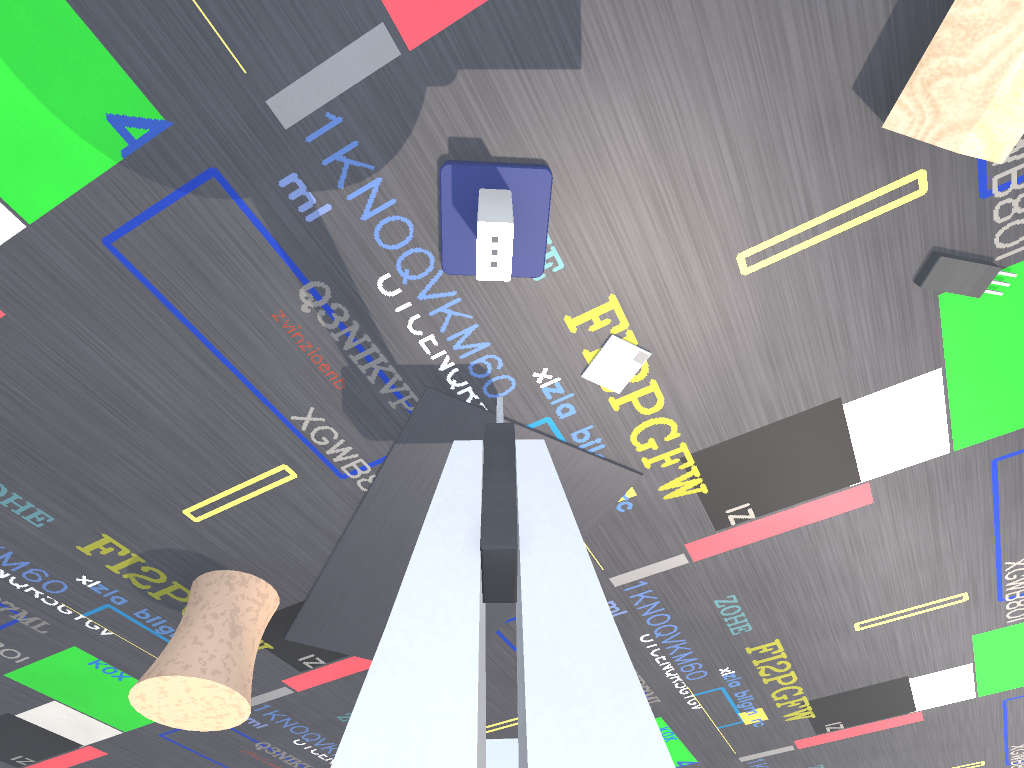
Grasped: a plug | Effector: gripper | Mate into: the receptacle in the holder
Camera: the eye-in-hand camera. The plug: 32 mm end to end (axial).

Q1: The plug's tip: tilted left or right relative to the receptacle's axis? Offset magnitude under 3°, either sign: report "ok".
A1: ok

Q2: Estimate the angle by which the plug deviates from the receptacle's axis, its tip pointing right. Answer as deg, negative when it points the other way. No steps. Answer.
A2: 1
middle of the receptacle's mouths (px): [494, 252]
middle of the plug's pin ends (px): [500, 415]
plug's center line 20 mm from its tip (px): [499, 504]
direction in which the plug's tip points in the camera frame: [-0.01, -0.58, 0.81]
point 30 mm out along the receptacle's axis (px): [494, 305]
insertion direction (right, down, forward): [-0.03, -0.58, 0.81]
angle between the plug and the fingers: 24°
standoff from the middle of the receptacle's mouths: 70 mm
